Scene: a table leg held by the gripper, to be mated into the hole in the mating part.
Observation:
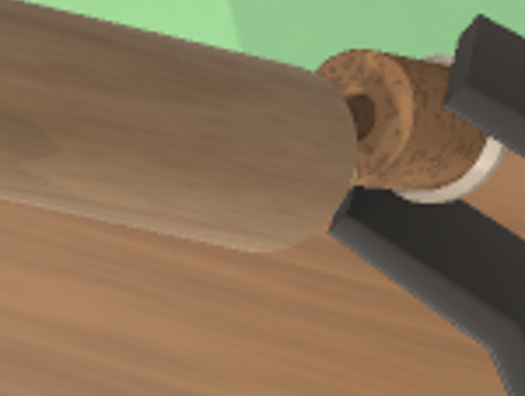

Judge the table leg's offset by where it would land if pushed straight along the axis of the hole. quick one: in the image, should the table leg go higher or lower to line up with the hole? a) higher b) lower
a
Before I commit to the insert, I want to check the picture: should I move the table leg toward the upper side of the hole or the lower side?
Move it toward the upper side in the picture.
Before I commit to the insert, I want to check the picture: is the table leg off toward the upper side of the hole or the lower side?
It's off toward the lower side in the picture.
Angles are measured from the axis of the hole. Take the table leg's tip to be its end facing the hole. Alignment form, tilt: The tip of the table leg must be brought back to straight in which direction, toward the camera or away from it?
The tip must be brought back 6.5° toward the camera.
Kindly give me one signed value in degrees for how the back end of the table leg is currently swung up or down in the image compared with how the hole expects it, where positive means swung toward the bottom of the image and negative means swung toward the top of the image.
-3.5°
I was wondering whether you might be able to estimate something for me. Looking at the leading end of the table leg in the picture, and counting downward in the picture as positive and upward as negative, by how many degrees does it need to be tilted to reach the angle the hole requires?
-3.5°
